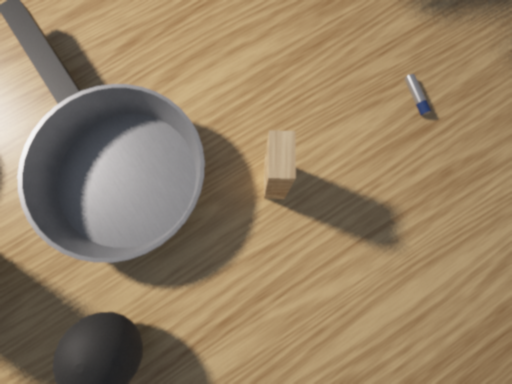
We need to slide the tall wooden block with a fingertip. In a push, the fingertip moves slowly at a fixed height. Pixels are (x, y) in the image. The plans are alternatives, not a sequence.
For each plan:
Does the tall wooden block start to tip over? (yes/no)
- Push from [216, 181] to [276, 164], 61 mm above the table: yes
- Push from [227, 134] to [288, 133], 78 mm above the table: yes
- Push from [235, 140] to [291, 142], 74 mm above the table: yes
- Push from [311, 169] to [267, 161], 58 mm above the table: yes
